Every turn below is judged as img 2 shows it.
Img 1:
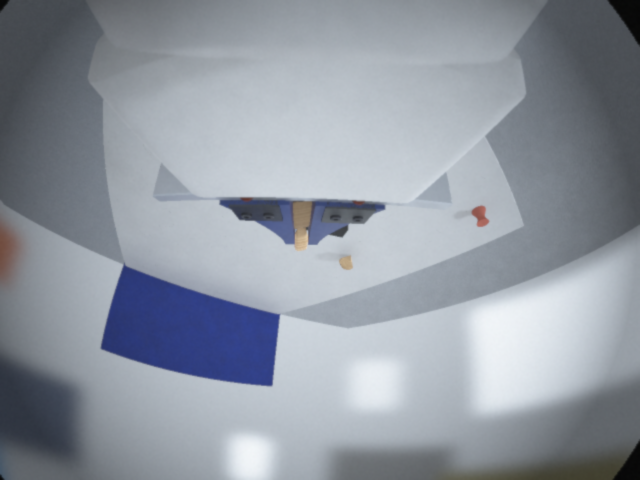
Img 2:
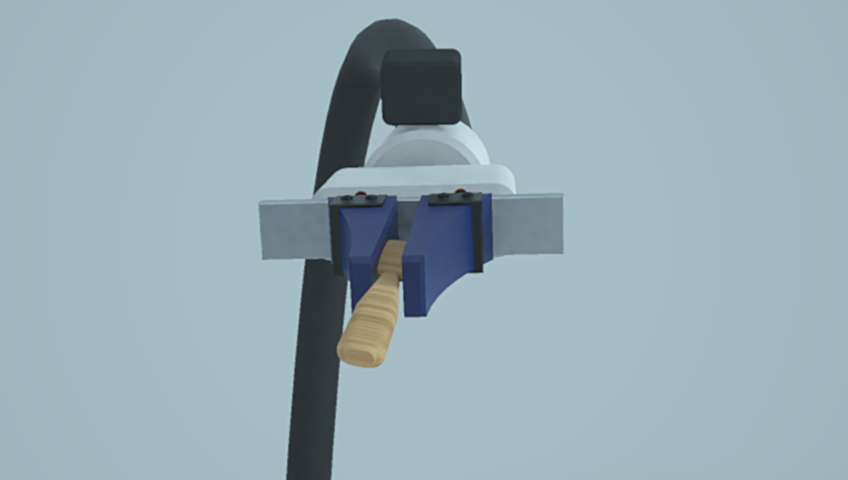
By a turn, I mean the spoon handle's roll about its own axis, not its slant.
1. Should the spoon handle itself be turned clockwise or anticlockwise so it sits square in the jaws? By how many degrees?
13° anticlockwise
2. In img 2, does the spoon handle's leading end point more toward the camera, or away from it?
toward
